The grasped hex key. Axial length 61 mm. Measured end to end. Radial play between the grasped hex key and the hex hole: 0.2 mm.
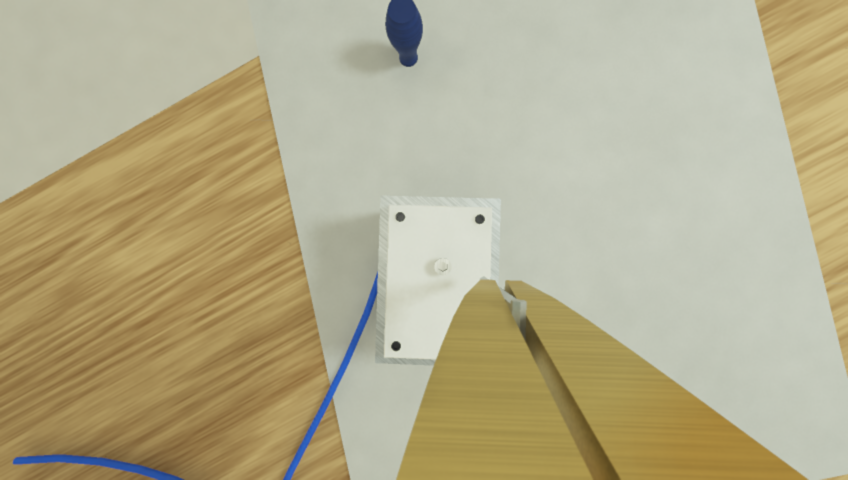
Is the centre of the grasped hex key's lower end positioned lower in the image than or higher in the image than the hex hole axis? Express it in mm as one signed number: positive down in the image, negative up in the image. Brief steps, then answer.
Leading end at (483, 280), hex hole at (443, 266)
Gap along the axis ≈ 10.6 mm
Pushed straight in, it lands at (480, 278)
Its miss has a component of 11.6 px down in the image
Scale that way ≈ 2.31 px/mm
Offset = 11.6 / 2.31 = 5.0 mm
Final answer: 5.0

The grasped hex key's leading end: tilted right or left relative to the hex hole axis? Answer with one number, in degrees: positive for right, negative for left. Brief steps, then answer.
Leading end at (483, 280)
50 mm back along its center line: (510, 302)
If it were straight, that would be at (508, 298)
The difference has a component of 2.0 px right
At about 3.76 px/mm, that's 2.0 / 3.76 = 0.5 mm
Its tail end leans asin(0.5 / 50) = 1° that way, so its leading end points left
Final answer: -1
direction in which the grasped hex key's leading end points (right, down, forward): [0.02, 0.00, 1.00]
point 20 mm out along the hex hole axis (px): (444, 269)
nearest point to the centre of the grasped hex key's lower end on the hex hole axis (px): (443, 268)
